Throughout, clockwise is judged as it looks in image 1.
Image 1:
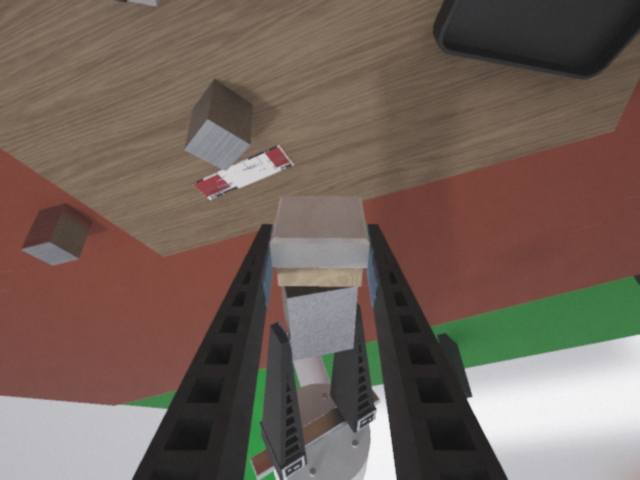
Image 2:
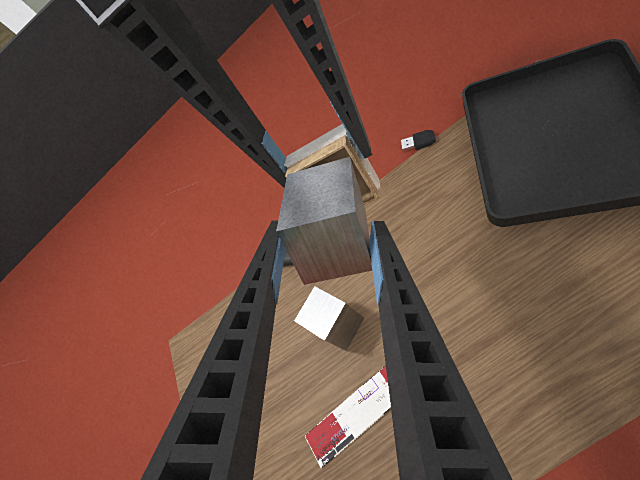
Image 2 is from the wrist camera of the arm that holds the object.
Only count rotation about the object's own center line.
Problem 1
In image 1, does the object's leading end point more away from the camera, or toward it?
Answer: toward
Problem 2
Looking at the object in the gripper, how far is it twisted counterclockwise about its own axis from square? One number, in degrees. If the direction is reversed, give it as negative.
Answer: -17
